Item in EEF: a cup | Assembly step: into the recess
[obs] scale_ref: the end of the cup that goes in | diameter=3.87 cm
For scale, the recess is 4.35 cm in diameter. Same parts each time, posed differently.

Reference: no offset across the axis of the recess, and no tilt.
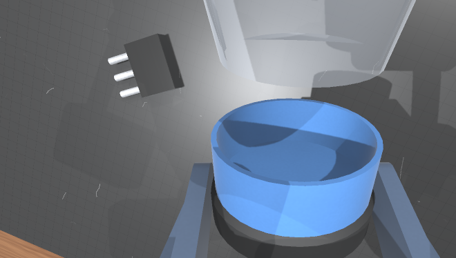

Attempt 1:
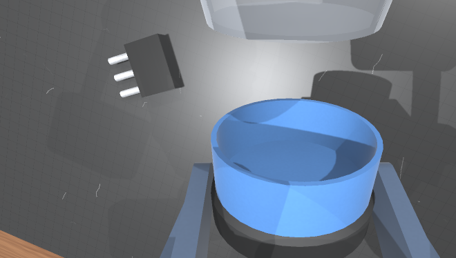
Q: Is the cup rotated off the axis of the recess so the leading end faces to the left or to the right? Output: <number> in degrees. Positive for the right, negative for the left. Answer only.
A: 0
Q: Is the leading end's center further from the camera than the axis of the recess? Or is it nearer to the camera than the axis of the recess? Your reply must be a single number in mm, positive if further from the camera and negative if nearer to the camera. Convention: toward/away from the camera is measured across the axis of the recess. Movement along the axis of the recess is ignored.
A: +1
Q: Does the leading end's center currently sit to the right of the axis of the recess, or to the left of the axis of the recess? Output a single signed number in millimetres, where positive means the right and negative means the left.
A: -3
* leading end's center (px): (292,19)
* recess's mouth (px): (295,133)
